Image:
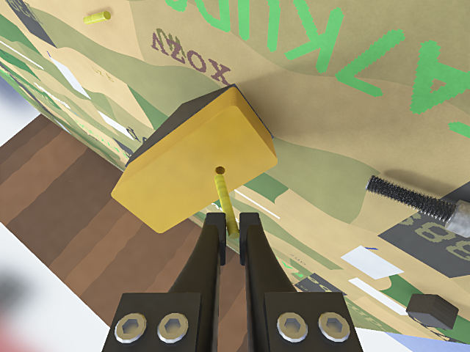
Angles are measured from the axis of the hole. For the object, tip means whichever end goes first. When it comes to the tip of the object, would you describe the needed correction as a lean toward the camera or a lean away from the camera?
Away
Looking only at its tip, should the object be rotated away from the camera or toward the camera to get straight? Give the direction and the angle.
Away from the camera, 9.9°
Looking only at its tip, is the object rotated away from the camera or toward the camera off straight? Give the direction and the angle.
Toward the camera, 9.9°
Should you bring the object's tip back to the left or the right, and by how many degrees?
The right, 13.5°
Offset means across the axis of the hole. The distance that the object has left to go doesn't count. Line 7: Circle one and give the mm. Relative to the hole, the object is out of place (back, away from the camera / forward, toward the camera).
Forward, toward the camera, 2.9 mm
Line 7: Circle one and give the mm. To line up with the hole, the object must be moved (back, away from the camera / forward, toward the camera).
Back, away from the camera, 2.9 mm
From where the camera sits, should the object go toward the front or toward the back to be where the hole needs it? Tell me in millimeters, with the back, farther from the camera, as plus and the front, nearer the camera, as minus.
+2.9 mm
